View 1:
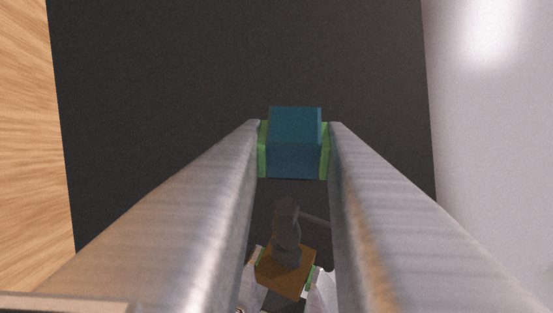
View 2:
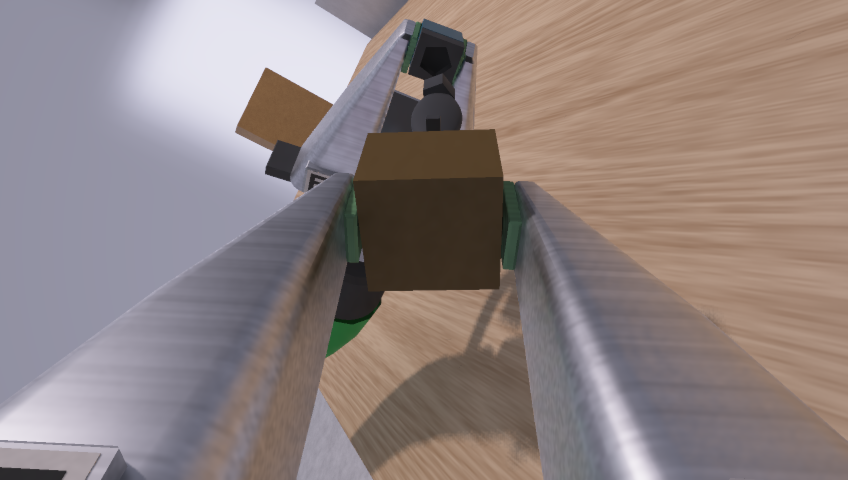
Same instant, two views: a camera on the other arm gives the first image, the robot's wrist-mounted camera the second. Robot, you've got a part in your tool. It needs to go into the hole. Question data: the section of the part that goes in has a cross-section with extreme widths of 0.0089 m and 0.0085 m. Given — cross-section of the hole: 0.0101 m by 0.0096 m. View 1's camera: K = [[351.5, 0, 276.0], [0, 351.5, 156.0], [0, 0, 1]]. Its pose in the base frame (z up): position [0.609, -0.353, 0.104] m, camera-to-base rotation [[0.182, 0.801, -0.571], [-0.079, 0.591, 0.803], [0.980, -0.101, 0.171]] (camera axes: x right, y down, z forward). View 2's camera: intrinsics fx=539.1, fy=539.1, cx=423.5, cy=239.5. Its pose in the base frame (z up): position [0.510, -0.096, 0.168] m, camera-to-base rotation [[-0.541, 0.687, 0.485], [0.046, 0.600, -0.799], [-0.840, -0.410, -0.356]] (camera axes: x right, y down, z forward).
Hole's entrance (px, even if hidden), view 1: [292, 172]
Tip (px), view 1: [286, 206]
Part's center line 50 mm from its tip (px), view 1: [285, 255]
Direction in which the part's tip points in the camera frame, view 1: [-0.02, -0.58, -0.81]
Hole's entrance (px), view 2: [435, 61]
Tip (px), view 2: [438, 88]
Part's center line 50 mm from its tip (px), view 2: [434, 168]
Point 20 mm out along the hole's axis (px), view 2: [435, 79]
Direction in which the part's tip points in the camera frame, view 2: [0.04, -0.56, 0.83]
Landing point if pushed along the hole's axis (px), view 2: [438, 70]
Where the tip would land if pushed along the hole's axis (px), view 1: [287, 178]
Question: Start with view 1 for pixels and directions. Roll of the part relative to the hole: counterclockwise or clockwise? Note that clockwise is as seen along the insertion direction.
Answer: Counterclockwise
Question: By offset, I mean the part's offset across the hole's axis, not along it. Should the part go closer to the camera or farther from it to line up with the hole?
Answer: Farther
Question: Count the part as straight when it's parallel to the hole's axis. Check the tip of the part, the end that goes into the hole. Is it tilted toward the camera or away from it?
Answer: Away from it
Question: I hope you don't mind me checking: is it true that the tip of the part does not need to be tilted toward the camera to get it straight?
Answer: No
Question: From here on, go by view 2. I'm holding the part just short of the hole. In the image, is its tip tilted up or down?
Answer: Up
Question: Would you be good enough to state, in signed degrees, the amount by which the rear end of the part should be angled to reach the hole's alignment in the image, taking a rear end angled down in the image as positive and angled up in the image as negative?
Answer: -2°
